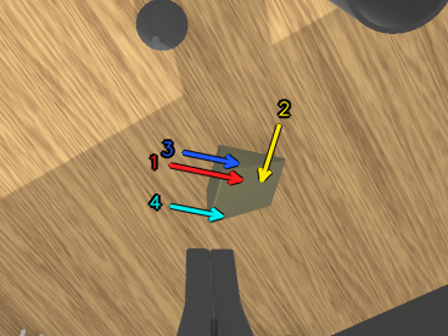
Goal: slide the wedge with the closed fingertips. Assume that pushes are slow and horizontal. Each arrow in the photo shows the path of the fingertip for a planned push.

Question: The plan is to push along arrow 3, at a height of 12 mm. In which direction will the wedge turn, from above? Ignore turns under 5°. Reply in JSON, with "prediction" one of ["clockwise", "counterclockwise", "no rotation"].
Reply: {"prediction": "clockwise"}

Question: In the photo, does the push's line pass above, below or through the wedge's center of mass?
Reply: Above it

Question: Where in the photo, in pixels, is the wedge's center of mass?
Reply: (237, 182)

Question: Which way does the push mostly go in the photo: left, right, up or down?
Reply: right
